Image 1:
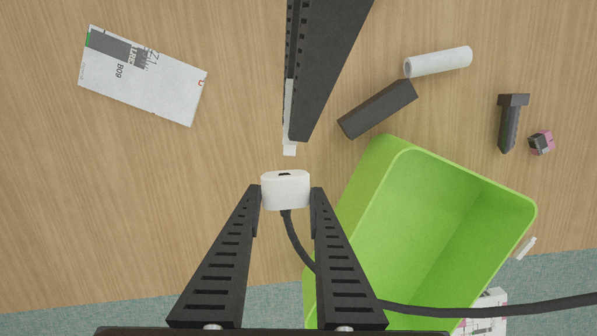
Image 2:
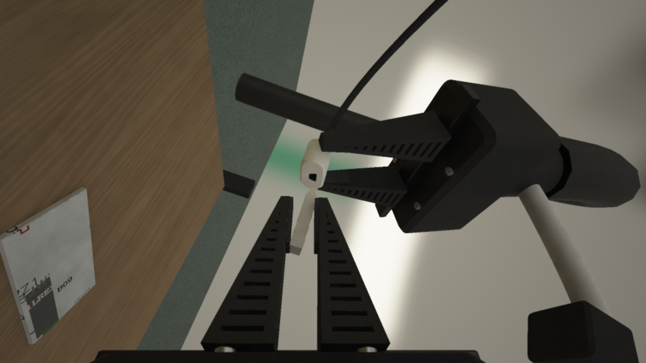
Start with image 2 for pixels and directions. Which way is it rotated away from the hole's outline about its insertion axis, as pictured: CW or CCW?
CW

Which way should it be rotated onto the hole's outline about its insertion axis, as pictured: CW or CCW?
CCW

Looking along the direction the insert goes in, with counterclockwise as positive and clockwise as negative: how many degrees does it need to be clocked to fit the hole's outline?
8°

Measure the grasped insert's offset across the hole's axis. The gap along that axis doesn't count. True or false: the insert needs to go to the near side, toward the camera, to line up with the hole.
False

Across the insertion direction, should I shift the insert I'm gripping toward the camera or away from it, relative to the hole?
I should shift it away from the camera.

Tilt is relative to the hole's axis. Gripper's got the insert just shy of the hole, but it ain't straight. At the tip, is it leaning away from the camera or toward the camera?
Away

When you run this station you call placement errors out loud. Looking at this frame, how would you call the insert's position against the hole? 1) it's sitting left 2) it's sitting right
2

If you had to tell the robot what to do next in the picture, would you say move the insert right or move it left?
I'd say move it left.
